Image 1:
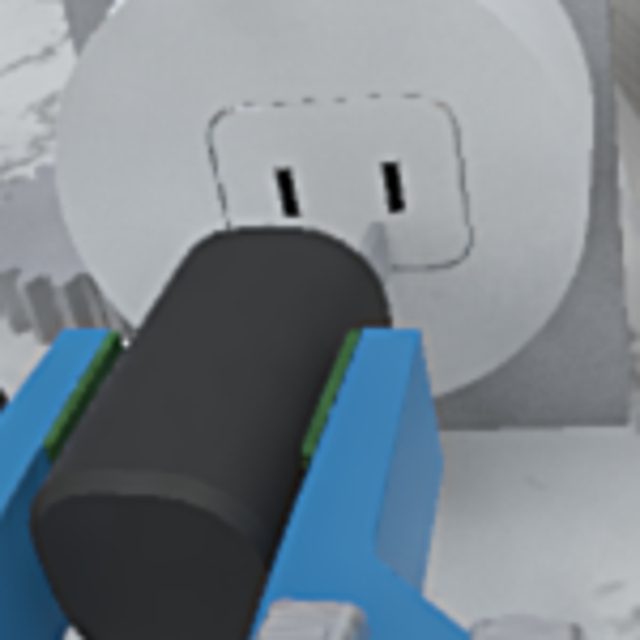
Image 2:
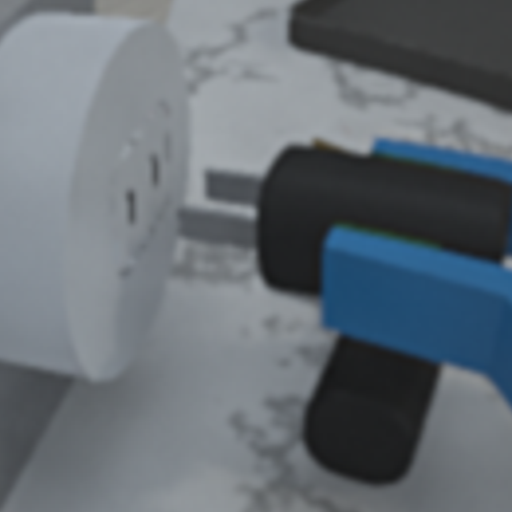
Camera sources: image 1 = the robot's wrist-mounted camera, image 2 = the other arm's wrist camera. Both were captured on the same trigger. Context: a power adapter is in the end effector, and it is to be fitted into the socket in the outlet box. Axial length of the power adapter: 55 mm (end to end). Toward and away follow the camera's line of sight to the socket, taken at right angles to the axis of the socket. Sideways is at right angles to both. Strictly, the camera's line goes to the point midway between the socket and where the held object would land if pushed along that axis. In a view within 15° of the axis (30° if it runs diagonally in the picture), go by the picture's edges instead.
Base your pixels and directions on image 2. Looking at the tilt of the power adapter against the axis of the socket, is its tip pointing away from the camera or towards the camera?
Away
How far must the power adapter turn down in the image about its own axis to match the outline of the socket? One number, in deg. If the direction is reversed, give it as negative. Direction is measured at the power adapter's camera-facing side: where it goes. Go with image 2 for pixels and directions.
-0.3
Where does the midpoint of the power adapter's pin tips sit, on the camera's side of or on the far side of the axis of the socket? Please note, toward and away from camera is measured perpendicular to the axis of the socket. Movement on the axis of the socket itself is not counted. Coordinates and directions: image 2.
Far side
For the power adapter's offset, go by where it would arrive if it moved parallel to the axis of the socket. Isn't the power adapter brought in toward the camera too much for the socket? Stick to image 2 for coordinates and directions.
No
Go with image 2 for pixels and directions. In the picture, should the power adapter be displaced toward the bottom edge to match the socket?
No
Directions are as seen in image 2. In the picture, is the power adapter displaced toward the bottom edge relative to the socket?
Yes
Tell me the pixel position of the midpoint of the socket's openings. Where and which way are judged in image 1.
(339, 190)
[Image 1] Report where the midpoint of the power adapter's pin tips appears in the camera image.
(328, 245)
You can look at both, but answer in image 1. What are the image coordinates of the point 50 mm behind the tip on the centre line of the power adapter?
(177, 556)
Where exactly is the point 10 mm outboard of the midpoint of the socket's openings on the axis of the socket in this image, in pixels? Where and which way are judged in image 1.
(324, 238)
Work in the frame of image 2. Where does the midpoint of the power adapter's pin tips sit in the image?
(192, 201)
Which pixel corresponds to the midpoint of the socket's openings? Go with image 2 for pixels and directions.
(143, 187)
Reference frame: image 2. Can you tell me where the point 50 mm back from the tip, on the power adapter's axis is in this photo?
(476, 252)
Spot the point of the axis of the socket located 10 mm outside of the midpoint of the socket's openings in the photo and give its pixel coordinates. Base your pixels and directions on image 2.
(197, 195)
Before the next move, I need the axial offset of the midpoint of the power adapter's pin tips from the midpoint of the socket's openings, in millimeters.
9 mm
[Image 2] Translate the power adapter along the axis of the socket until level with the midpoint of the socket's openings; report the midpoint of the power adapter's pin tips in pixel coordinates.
(144, 194)
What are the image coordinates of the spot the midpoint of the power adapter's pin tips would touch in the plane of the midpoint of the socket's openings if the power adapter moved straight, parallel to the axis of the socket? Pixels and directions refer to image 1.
(342, 201)
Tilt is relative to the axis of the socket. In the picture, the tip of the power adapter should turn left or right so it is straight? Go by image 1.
left
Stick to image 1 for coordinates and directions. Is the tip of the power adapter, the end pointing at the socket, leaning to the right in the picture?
Yes
